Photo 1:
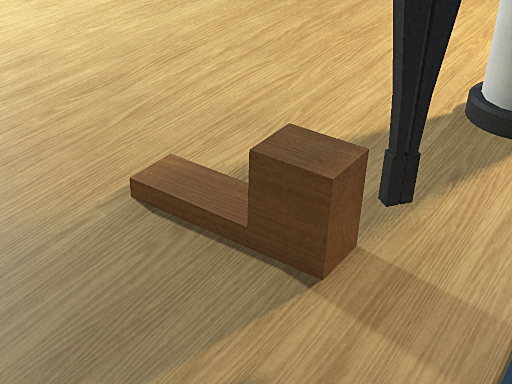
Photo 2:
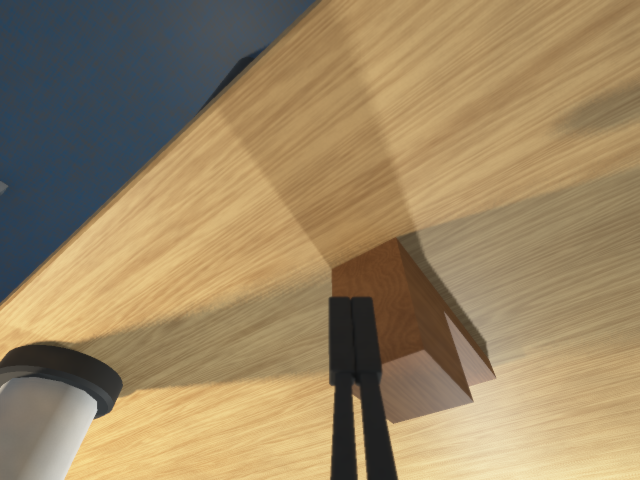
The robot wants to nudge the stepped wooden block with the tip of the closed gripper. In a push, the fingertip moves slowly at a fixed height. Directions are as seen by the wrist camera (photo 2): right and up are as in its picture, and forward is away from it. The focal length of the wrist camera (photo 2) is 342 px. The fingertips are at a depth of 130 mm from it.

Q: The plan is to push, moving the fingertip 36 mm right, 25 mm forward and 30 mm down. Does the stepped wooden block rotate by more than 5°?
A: Yes.

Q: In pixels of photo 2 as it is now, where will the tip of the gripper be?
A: (425, 360)

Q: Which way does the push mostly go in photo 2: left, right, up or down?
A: right

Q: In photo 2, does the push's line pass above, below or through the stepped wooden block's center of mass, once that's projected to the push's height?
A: Above it
